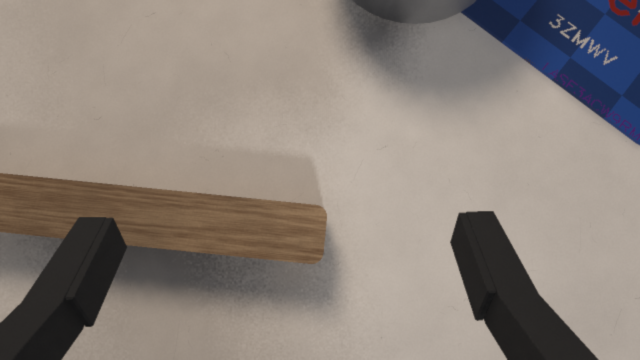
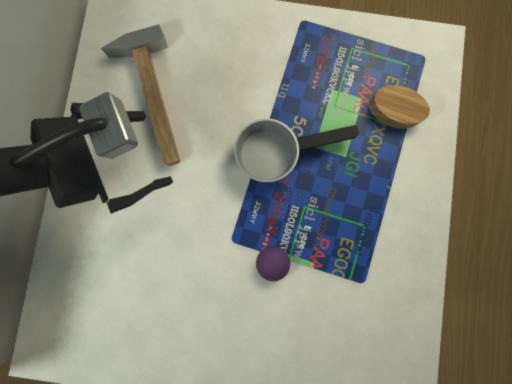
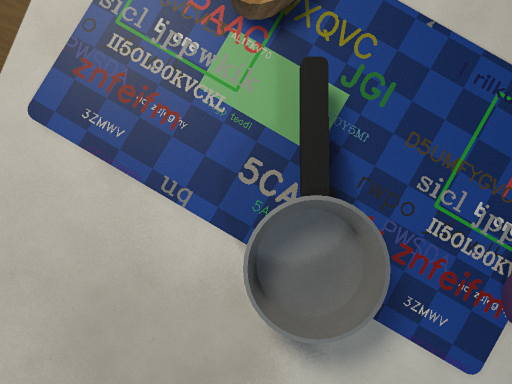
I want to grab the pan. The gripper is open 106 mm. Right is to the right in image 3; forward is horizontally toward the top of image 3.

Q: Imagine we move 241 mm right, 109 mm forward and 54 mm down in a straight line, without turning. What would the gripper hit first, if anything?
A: Nothing
